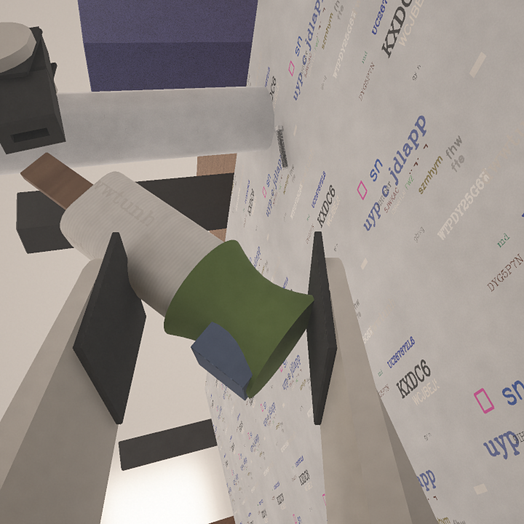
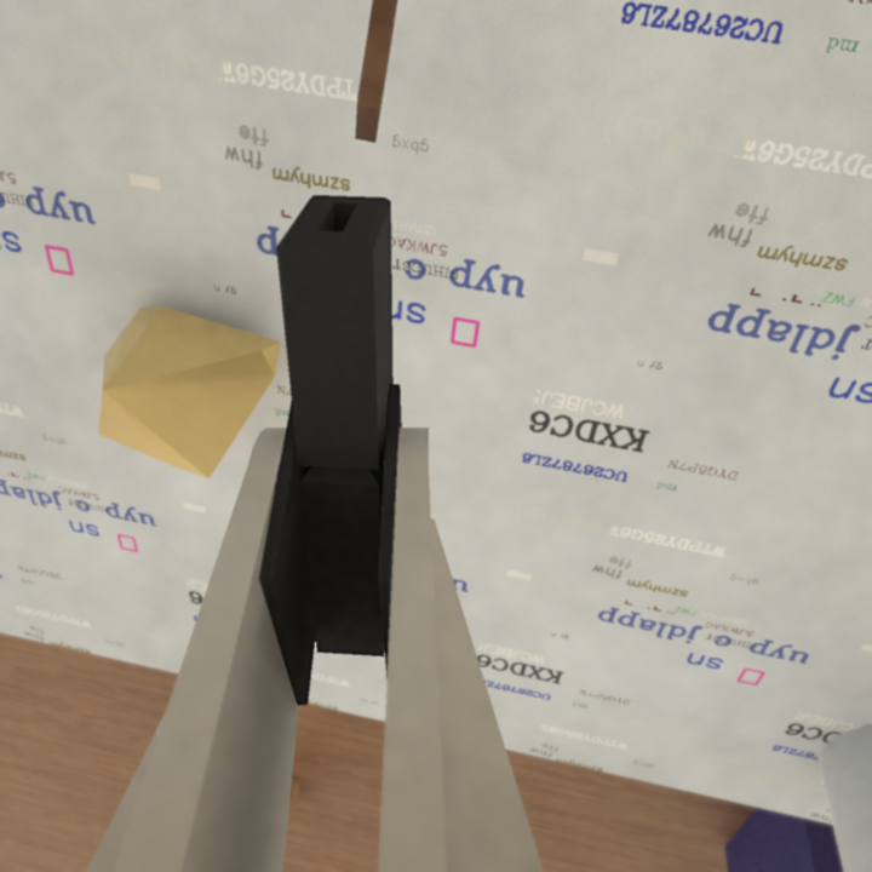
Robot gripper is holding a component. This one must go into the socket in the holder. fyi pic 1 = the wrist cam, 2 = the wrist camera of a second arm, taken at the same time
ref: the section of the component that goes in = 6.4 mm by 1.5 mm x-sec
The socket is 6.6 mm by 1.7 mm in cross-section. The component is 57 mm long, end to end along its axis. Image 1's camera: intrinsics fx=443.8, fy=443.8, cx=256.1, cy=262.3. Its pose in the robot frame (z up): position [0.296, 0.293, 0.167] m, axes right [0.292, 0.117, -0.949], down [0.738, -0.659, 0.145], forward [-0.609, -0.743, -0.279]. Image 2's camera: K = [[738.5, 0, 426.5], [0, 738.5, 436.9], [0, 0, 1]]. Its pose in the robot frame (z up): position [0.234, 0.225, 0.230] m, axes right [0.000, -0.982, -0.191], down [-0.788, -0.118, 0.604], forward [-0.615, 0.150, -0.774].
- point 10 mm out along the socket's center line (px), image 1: (33, 166)
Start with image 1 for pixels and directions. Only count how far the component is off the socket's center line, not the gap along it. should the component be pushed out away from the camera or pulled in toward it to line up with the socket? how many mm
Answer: pulled in toward the camera, 2 mm
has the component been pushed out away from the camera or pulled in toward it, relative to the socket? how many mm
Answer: pushed out away from the camera, 2 mm
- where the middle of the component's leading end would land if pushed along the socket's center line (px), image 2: (369, 219)
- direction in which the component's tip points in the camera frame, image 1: [-0.79, -0.53, 0.29]
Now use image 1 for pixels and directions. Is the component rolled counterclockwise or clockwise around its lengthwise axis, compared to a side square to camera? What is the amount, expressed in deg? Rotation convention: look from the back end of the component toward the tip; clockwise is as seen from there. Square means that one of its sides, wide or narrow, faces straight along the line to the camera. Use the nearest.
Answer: clockwise, 15°
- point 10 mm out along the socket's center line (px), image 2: (330, 59)
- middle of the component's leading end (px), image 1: (34, 164)
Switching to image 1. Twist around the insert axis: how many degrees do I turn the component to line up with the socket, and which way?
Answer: 8°, clockwise
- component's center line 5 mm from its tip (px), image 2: (378, 48)
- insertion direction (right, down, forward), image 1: [-0.36, -0.72, 0.59]
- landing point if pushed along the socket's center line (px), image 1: (32, 145)
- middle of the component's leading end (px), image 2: (366, 125)
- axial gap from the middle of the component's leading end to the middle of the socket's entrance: 6 mm
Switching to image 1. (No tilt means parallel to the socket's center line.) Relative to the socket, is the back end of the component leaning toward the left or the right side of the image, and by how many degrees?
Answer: Toward the right side, 32 degrees
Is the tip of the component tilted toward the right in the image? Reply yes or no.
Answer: no
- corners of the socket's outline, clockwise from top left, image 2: (333, 202), (357, 203), (342, 231), (317, 231)
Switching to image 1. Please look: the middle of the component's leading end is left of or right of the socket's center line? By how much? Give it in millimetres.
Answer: 0 mm
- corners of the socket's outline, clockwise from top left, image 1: (9, 135), (46, 127), (49, 135), (13, 143)
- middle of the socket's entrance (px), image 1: (30, 135)
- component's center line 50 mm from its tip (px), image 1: (247, 318)
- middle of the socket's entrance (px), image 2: (338, 216)
